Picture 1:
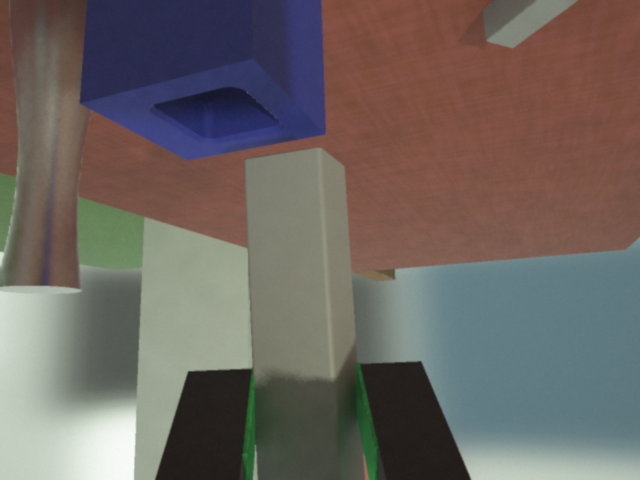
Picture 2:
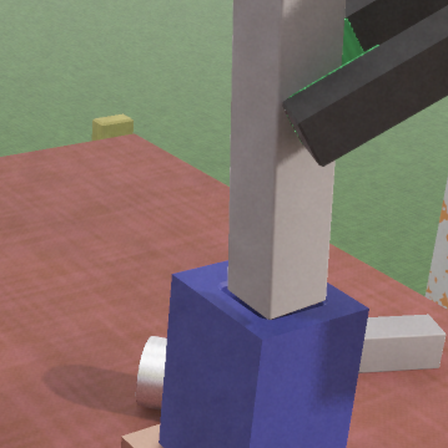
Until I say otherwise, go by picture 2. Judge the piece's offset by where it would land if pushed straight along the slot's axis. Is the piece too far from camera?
No
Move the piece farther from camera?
Yes
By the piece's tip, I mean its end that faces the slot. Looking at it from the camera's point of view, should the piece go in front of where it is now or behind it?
behind
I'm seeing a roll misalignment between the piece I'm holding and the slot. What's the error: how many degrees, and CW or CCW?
2° CW
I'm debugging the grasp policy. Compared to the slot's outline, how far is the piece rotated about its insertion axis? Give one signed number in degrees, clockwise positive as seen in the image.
2°
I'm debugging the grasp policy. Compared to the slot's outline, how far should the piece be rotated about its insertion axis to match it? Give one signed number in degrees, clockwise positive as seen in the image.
-2°
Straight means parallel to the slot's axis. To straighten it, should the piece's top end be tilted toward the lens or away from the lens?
Away from the lens, 3 degrees.
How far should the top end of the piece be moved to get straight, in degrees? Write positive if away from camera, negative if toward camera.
+3°
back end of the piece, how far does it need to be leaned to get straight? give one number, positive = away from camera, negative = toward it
+3°
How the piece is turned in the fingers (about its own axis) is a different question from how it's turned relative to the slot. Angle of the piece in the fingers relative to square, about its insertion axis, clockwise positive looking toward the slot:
-22°
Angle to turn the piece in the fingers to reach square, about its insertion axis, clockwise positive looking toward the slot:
+22°
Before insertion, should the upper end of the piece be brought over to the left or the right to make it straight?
right
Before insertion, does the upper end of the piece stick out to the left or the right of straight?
left
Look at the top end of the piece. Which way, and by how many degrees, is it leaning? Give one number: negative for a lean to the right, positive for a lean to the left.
+4°
